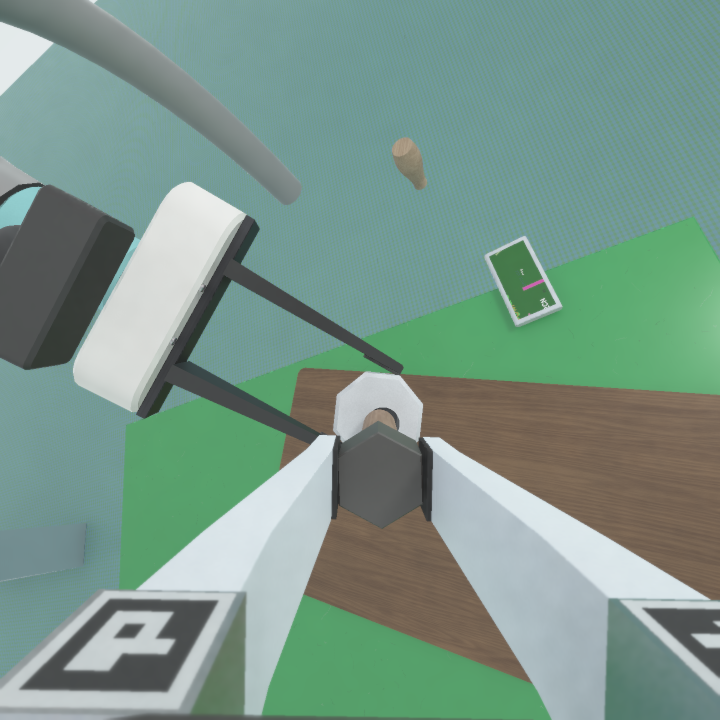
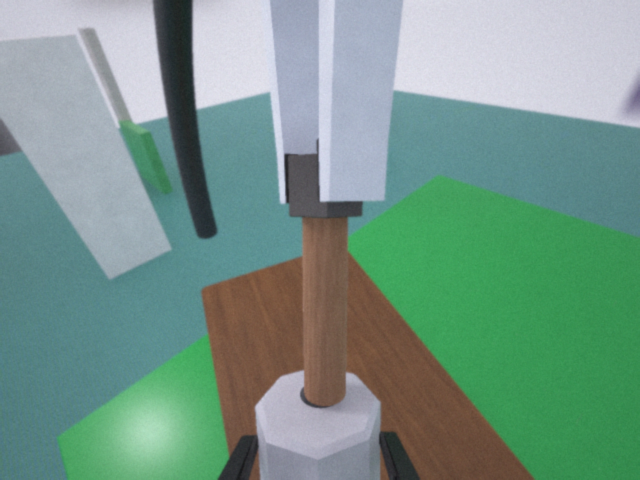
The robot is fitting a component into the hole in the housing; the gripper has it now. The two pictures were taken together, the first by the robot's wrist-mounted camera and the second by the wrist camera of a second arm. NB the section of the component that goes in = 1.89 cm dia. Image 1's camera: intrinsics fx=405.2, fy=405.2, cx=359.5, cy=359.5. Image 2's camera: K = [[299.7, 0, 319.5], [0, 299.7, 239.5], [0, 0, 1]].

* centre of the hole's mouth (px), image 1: [383, 423]
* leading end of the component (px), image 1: [379, 425]
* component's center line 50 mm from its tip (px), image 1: [379, 444]
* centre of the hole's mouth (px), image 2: [321, 393]
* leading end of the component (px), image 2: [325, 391]
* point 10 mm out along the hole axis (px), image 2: [320, 373]
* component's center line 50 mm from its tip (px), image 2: [325, 285]
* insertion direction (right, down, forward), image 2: [0.03, 0.99, 0.16]
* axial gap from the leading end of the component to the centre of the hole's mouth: 2 mm
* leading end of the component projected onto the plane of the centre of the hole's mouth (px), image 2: [325, 395]
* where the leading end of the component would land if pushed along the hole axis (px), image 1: [379, 425]

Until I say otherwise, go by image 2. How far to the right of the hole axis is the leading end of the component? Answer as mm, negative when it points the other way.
2

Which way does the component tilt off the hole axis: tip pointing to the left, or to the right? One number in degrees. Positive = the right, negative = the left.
-2

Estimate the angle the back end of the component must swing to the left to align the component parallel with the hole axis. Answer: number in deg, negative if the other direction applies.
2
